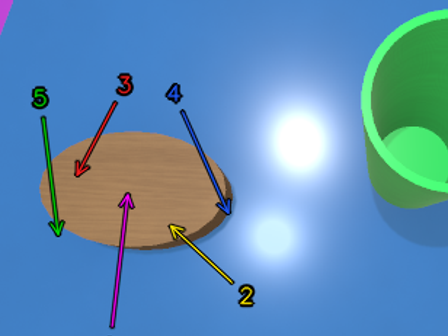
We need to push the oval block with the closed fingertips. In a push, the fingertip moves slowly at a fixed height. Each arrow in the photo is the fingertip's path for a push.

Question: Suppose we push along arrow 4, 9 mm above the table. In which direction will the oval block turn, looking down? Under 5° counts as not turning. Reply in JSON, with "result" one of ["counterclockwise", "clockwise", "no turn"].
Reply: {"result": "clockwise"}
